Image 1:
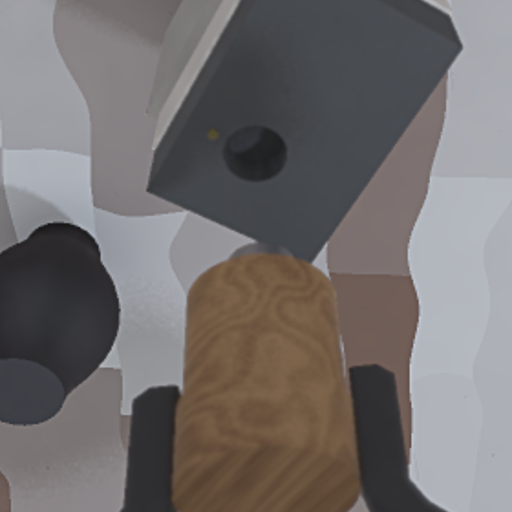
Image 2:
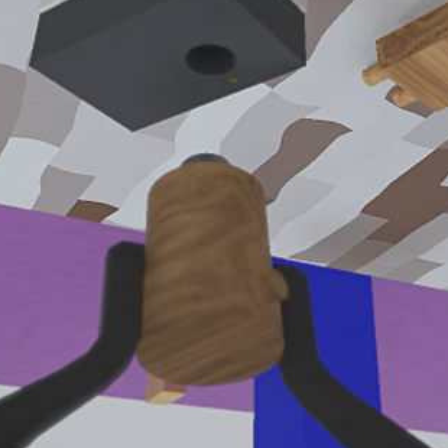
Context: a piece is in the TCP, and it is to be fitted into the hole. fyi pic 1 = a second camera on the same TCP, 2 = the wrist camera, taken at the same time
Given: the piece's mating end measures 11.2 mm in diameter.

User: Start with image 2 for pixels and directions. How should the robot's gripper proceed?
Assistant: Swing the piece's rear end 3° left and 13° away from the camera, pivoting on its tip. Move the piece 3 mm away from the camera. Then push it straight in.
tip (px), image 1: (260, 264)
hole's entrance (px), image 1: (255, 154)
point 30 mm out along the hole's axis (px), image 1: (252, 247)
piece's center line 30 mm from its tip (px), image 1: (265, 430)
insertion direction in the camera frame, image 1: [-0.05, -0.52, 0.85]
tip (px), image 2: (205, 170)
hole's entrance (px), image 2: (211, 60)
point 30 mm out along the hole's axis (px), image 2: (205, 177)
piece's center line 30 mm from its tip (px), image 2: (209, 300)
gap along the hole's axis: 30 mm
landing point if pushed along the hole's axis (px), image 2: (211, 51)
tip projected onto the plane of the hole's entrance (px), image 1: (262, 168)
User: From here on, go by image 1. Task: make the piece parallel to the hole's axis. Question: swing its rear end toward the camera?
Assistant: yes
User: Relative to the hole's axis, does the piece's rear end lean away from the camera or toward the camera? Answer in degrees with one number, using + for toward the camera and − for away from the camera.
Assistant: -13
